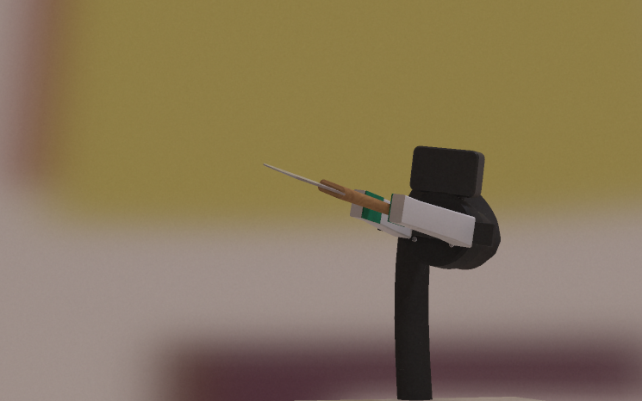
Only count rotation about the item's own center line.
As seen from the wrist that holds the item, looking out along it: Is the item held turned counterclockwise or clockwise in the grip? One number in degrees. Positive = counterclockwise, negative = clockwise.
14.0
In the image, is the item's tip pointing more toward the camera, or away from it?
toward
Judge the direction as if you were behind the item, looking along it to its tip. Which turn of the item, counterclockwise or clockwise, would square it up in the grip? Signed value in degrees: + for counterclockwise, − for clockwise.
-14.0
